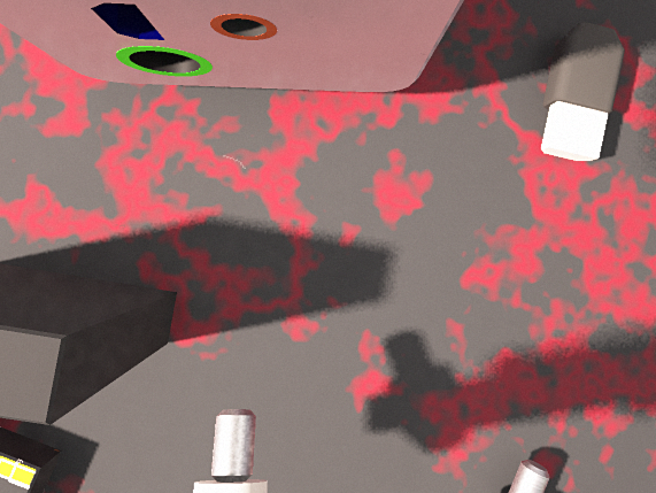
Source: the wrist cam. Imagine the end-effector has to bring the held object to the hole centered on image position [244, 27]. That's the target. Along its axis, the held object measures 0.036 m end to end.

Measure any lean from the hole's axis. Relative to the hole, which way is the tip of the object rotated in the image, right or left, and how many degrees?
Right, 3 degrees

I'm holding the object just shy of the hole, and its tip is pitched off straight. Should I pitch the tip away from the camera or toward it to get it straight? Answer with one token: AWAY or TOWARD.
TOWARD

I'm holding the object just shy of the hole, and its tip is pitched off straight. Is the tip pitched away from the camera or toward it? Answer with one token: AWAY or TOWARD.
AWAY

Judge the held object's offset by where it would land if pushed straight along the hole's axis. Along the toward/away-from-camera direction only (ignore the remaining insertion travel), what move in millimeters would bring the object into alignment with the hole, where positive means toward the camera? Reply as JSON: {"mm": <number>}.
{"mm": 14.4}

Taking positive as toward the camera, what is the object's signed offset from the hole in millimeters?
-14.4 mm

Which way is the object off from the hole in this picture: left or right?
right

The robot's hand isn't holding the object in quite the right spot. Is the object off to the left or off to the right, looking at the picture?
It's off to the right.
